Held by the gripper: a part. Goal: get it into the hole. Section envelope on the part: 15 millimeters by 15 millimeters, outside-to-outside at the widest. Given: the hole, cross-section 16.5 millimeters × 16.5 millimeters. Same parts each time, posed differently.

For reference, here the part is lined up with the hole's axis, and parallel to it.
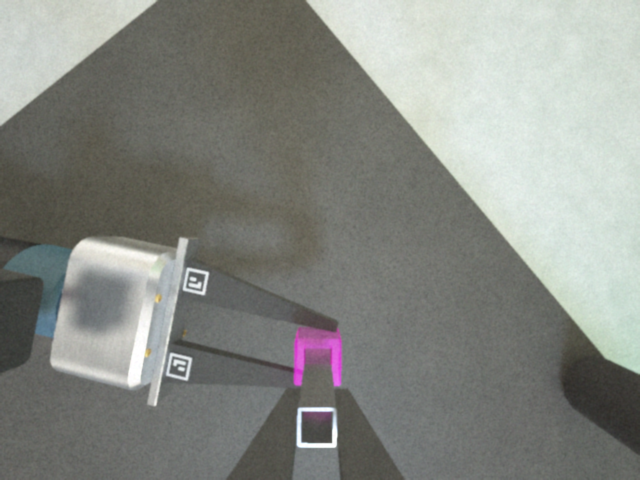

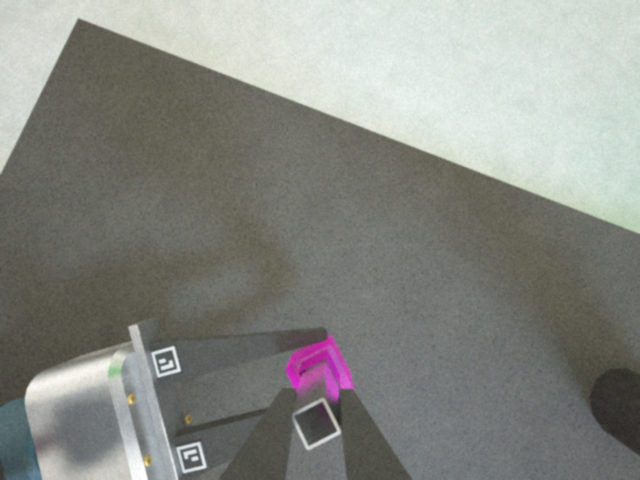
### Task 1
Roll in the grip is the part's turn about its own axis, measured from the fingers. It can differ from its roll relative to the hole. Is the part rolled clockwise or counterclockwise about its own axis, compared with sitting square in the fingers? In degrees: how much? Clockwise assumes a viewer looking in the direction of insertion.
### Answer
counterclockwise, 28°
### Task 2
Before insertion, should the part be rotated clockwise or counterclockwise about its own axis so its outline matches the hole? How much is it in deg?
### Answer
0°
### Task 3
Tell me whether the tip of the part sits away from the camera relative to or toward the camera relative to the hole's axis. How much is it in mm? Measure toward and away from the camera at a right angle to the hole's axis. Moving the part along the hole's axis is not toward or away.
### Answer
away, 0.2 mm
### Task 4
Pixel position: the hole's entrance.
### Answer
(319, 380)
